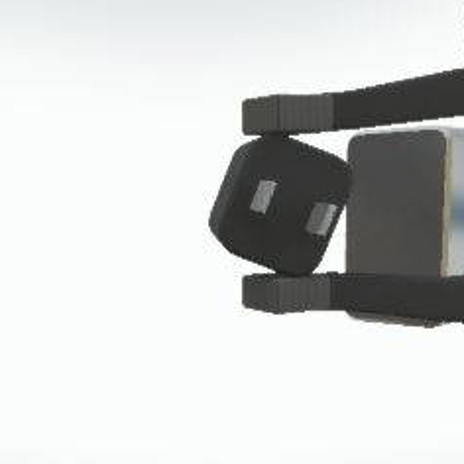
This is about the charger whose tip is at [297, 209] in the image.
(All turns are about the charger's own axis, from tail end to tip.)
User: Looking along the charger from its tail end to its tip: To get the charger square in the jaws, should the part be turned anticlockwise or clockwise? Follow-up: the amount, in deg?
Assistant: 22.2° clockwise
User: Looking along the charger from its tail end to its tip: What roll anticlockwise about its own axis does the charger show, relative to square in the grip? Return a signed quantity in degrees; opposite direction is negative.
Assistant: +22.2
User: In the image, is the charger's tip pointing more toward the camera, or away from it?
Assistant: Toward
